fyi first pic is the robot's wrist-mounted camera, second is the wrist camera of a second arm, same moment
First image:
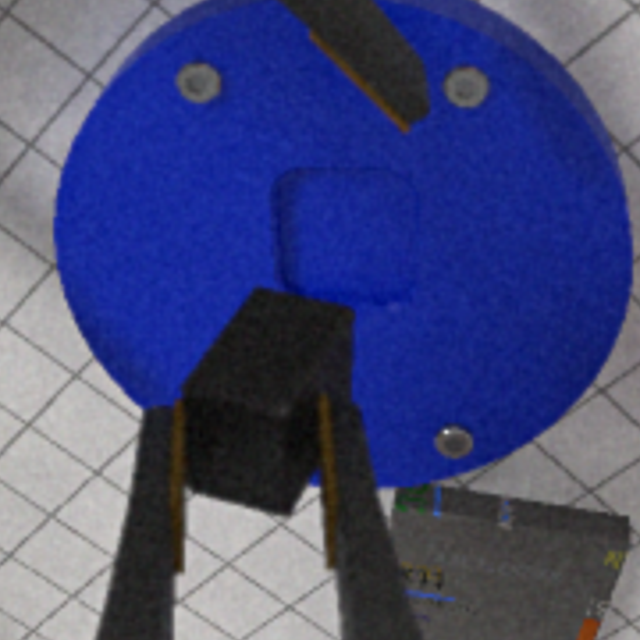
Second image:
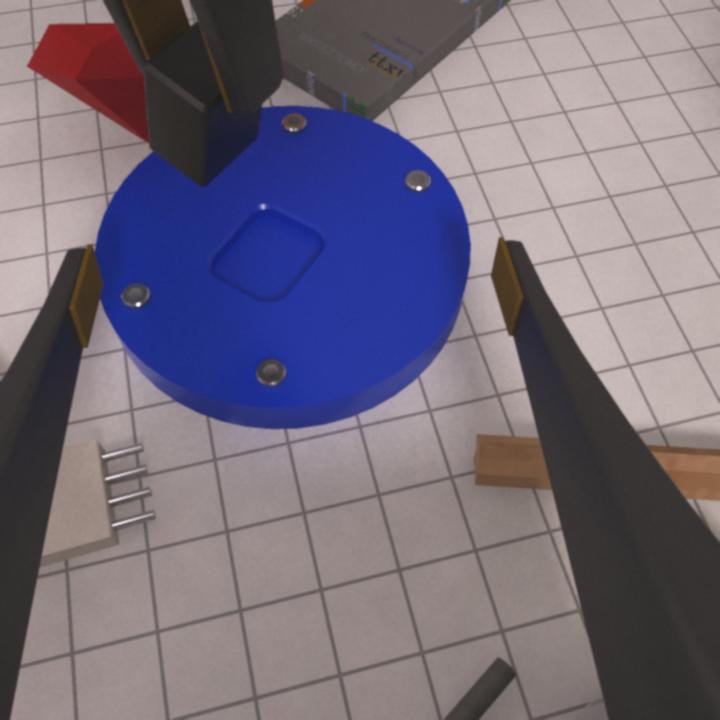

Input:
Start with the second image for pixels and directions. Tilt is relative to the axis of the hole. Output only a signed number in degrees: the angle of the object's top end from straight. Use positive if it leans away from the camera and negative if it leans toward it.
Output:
-10
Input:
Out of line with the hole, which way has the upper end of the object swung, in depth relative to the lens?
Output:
Toward the lens
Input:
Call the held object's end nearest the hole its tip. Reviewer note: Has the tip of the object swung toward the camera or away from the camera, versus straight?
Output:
The tip has swung 10° away from the camera.
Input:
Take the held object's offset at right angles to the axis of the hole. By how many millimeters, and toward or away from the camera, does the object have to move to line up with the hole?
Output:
8.0 mm away from the camera.
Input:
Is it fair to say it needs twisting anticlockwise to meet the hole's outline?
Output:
Yes
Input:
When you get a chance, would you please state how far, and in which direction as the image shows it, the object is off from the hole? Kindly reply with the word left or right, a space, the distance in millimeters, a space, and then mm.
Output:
left 8.1 mm
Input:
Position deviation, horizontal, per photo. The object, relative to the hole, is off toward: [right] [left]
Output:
Left
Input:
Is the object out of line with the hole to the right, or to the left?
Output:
left
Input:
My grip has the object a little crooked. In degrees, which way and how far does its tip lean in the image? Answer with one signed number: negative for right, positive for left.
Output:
10°
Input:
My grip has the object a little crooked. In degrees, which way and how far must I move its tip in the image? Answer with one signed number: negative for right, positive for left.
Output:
-10°
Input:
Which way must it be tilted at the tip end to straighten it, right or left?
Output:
right
